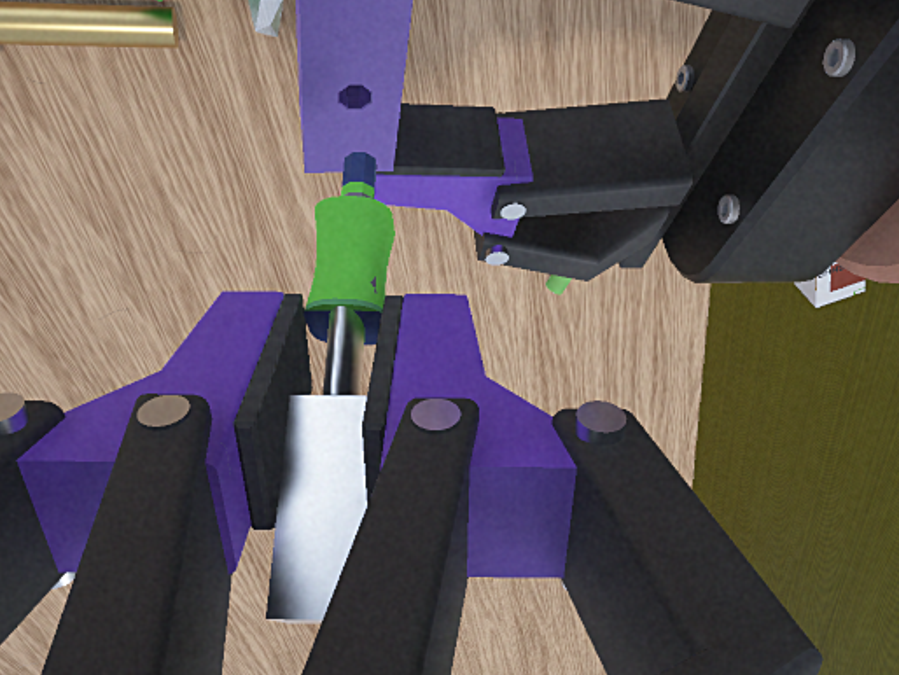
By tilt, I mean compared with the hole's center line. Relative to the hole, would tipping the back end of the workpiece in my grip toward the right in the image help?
Yes

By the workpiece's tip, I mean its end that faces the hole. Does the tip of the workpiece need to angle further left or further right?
Further left

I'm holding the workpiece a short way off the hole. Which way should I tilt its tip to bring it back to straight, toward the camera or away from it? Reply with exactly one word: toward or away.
away

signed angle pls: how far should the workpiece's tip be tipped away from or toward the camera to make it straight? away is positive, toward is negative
+5.4°

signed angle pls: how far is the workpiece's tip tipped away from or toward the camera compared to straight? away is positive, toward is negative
-5.4°

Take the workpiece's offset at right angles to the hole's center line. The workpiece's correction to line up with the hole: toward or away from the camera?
Toward

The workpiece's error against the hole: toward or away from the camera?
Away

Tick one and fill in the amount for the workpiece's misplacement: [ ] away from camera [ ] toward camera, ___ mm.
Away from camera, 1.5 mm
